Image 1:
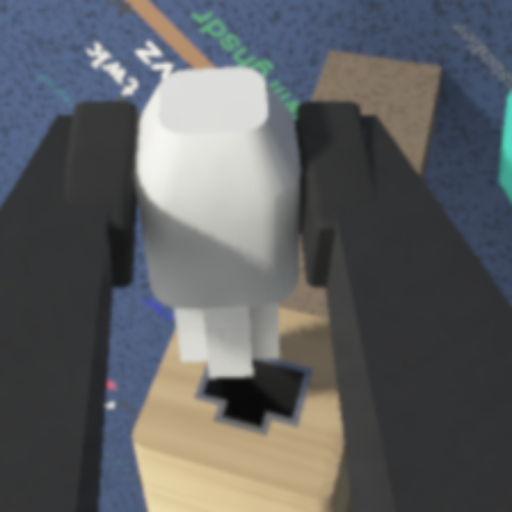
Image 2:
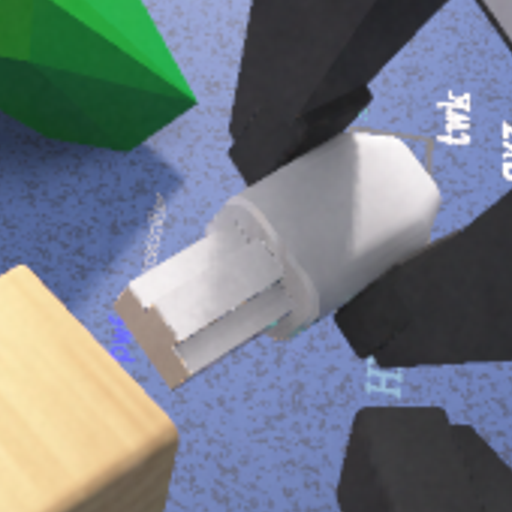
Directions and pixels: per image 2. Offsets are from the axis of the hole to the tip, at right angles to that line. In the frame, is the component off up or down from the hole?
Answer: up

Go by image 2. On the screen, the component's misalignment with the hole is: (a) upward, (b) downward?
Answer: (a) upward
